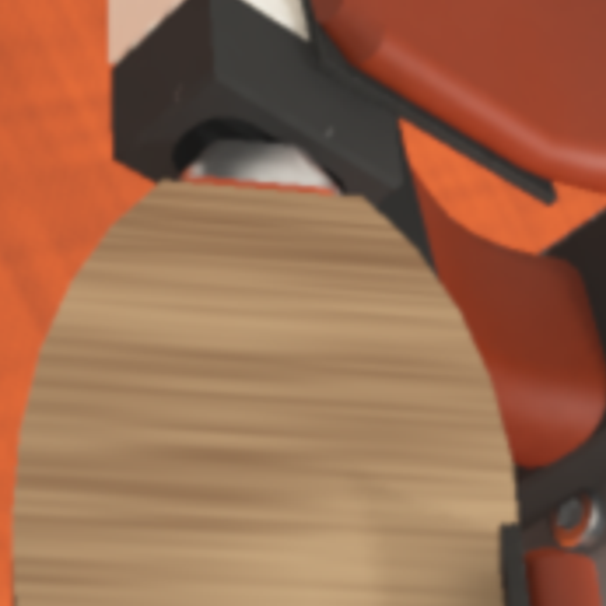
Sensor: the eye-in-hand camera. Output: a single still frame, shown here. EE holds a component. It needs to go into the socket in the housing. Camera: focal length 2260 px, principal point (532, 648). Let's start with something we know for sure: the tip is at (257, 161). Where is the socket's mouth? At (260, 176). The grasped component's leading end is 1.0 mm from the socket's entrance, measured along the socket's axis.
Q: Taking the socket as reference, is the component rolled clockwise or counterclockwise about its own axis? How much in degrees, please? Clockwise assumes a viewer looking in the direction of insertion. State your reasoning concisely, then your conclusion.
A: Across its tip, its midline runs from (205, 157) to (309, 165)
Matched to the socket, that would run from (217, 133) to (297, 188)
So it's rolled about 36° counterclockwise
So: counterclockwise, 36°
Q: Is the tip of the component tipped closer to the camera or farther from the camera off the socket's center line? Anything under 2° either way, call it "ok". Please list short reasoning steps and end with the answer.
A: Tip at (257, 161)
30 mm back along its center line: (257, 563)
If it were straight, that would be at (289, 595)
The difference has a component of 32.0 px closer to the camera
At about 11.53 px/mm, that's 32.0 / 11.53 = 2.8 mm
Its back end leans asin(2.8 / 30) = 5° that way, so its tip points farther from the camera
So: farther
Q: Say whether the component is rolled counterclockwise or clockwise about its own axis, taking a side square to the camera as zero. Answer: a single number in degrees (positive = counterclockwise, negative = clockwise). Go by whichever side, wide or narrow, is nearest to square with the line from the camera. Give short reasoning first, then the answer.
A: Across its tip, its midline runs from (205, 157) to (309, 165)
Square to the camera, that would run from (205, 160) to (310, 162)
So it's rolled about 4° clockwise
So: -4
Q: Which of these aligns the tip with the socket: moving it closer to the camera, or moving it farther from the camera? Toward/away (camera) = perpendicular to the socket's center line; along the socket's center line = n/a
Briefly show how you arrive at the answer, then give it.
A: Tip at (257, 161), socket at (260, 176)
Gap along the axis ≈ 1.0 mm
Pushed straight in, it lands at (257, 149)
Its miss has a component of 27.6 px closer to the camera
Scale that way ≈ 12.56 px/mm
Offset = 27.6 / 12.56 = 2.2 mm
So: farther
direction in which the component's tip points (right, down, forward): [-0.07, -0.79, 0.61]
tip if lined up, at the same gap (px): (261, 188)
